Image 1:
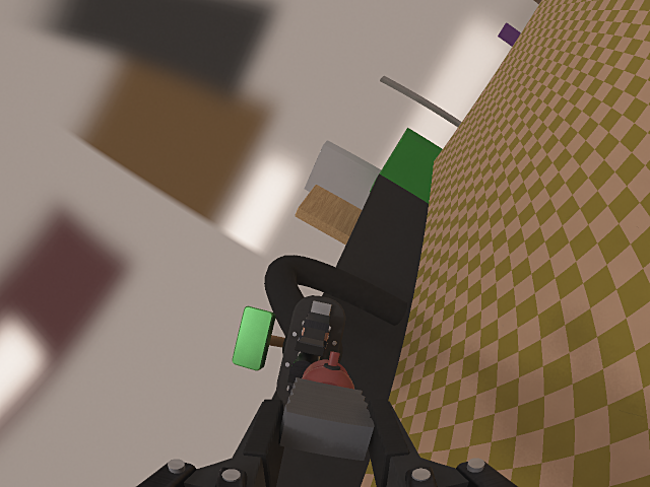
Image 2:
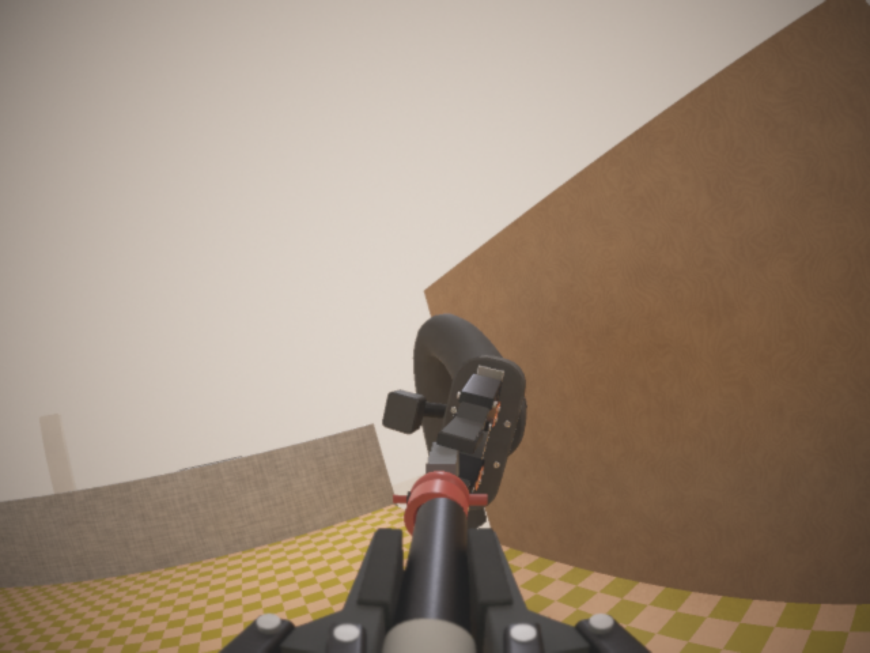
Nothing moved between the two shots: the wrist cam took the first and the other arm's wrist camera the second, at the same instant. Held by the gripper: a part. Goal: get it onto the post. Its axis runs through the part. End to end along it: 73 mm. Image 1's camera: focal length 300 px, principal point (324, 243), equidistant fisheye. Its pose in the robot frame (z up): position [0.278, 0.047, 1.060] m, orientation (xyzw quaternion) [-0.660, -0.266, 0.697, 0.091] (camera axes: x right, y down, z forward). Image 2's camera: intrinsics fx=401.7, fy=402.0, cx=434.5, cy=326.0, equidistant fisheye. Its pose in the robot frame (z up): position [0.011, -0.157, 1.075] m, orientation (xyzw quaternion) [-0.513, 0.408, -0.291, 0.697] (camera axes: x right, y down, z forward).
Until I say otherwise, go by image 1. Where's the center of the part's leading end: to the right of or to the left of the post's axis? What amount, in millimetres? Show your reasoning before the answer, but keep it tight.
Leading end at (325, 382), post at (302, 373)
Gap along the axis ≈ 27.1 mm
Pushed straight on, it lands at (325, 372)
Its miss has a component of 23.2 px to the right
Scale that way ≈ 1.54 px/mm
Offset = 23.2 / 1.54 = 15.1 mm
Answer: 15.1 mm right

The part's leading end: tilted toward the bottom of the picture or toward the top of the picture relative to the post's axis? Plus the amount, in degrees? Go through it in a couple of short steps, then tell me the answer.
Leading end at (325, 382)
50 mm back along its center line: (326, 414)
If it were straight, that would be at (325, 409)
The difference has a component of 4.5 px toward the bottom of the picture
At about 2.24 px/mm, that's 4.5 / 2.24 = 2.0 mm
Its back end leans asin(2.0 / 50) = 2° that way, so its leading end points toward the top of the picture
Answer: 2° up
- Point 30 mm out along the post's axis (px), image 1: (298, 383)
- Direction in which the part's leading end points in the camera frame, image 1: [0.00, 0.19, 0.98]
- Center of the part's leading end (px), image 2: (435, 520)
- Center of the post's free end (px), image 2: (441, 519)
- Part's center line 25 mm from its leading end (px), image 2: (439, 497)
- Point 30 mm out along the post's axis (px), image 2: (444, 487)
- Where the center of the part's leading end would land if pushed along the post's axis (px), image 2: (431, 553)

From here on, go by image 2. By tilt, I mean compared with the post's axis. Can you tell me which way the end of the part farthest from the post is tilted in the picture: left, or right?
Right

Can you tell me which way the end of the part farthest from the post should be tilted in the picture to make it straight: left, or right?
Left
